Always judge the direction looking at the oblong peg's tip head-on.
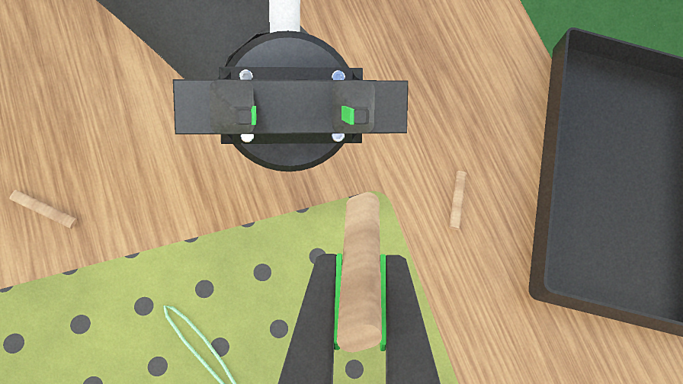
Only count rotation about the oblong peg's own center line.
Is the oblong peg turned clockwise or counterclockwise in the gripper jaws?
clockwise

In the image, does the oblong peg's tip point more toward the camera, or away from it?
away
